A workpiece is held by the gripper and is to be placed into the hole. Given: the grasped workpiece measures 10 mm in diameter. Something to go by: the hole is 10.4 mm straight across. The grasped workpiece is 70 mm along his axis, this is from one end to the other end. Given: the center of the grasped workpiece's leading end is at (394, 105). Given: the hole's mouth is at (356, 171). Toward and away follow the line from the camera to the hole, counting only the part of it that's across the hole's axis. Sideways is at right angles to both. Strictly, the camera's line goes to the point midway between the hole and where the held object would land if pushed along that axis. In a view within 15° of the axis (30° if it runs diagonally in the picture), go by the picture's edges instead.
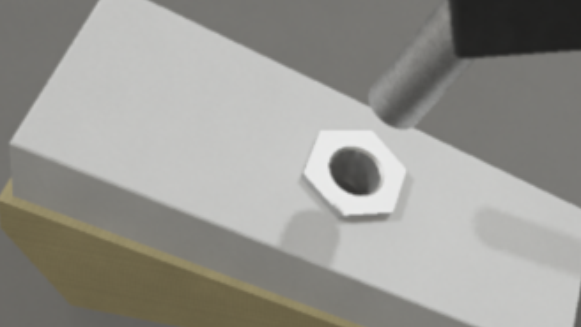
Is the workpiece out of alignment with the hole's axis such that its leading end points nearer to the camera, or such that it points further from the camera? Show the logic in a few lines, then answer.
If it were straight, the workpiece would be seen about 39° from end-on
It's seen about 44° from end-on
Its tail end leans 44 - 39 = 5° further from the camera, so its leading end points nearer to the camera
Answer: Nearer
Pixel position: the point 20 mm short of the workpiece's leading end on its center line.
(450, 40)
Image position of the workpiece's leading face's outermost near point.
(383, 122)
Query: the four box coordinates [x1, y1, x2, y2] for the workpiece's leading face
[368, 81, 419, 129]
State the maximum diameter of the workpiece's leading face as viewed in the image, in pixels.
58 px
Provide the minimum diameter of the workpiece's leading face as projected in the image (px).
40 px
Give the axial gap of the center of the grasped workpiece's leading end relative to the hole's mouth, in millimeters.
24.1 mm
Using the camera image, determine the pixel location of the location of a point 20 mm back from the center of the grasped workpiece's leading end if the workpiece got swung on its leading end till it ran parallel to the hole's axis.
(436, 40)
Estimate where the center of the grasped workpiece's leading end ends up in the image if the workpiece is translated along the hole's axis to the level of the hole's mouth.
(353, 167)
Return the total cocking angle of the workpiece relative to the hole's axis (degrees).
7°
